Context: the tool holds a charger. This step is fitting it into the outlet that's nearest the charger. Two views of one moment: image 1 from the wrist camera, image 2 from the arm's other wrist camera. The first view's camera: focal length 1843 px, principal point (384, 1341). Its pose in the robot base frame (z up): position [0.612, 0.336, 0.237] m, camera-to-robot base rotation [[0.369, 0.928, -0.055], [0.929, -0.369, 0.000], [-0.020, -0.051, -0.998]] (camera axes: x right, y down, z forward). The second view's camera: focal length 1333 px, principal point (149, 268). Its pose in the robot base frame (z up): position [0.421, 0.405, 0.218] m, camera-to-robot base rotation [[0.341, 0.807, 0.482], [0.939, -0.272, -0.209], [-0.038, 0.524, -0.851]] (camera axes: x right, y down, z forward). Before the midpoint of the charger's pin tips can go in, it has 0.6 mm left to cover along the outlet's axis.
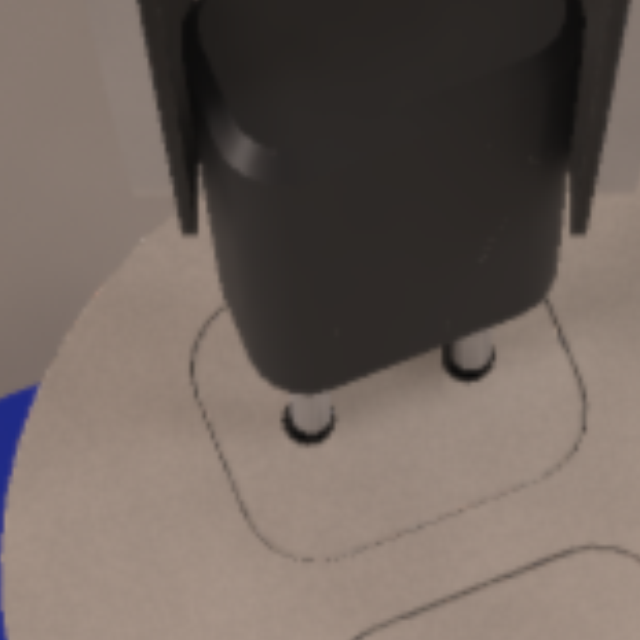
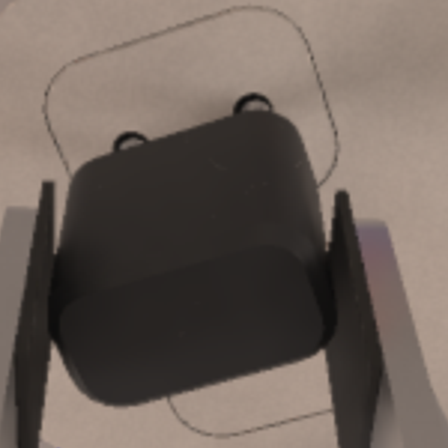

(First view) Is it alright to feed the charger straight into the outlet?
Yes. It's lined up and straight, so push it straight in.

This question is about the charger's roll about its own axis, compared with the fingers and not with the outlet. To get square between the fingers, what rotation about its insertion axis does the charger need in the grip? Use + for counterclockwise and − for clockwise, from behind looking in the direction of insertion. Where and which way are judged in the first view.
-22°

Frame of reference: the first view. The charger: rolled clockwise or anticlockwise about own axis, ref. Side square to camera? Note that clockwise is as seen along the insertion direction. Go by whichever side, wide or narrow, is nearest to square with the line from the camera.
anticlockwise
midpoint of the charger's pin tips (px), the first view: (391, 384)
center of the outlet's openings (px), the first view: (388, 388)
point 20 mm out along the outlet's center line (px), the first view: (384, 274)
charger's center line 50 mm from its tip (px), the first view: (382, 37)
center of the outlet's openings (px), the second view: (191, 130)
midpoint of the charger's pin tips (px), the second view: (194, 132)
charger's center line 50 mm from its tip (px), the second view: (190, 316)
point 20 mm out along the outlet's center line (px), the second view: (190, 194)
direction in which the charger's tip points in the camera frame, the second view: [0.04, -0.52, 0.86]
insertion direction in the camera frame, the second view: [0.04, -0.52, 0.85]
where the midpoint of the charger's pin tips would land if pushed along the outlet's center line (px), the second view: (194, 130)
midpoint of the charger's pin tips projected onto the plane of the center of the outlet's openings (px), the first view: (391, 388)
